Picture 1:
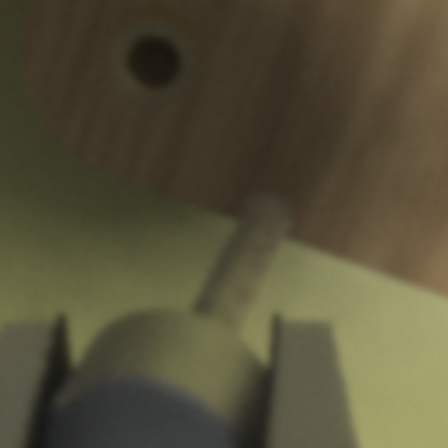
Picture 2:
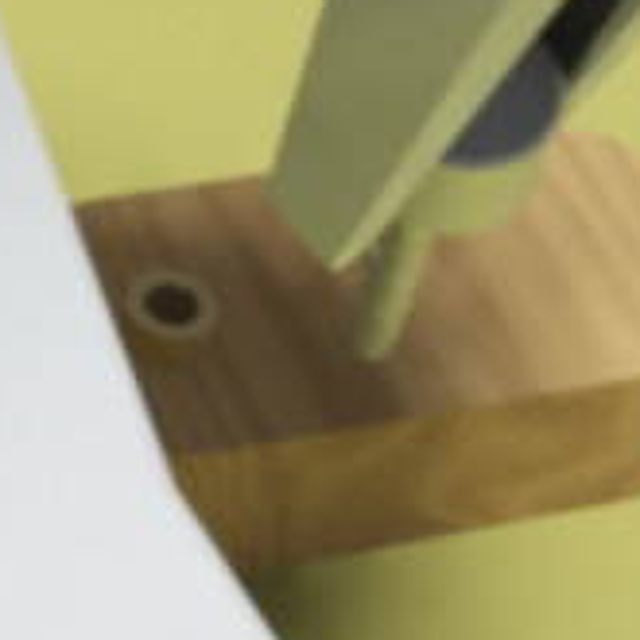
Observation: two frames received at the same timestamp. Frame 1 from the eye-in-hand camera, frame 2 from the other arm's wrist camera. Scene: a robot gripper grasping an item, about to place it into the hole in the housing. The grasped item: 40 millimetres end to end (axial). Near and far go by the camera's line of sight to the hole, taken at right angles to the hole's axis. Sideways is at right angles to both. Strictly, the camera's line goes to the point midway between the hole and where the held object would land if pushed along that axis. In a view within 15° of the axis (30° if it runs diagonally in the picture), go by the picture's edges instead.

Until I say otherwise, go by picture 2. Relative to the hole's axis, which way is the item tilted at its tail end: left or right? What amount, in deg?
0 deg

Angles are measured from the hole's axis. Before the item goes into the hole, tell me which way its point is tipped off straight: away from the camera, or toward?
Away

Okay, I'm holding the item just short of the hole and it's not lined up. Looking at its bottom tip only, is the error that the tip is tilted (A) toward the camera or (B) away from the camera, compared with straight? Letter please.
B

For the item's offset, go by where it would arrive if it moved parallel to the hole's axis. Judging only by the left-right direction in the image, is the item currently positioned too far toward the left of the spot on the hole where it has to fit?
No

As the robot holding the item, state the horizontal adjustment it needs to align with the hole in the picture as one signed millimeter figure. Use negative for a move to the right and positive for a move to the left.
+17.3 mm
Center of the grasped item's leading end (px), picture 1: (267, 215)
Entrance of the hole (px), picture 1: (152, 63)
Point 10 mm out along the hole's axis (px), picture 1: (138, 96)
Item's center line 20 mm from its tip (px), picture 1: (212, 326)
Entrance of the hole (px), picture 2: (171, 303)
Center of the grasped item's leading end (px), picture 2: (369, 337)
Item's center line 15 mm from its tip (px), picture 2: (400, 249)
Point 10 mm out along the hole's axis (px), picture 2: (191, 228)
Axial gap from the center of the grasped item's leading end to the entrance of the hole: 2.5 mm
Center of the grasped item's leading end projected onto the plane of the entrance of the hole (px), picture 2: (362, 355)
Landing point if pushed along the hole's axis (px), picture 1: (269, 206)
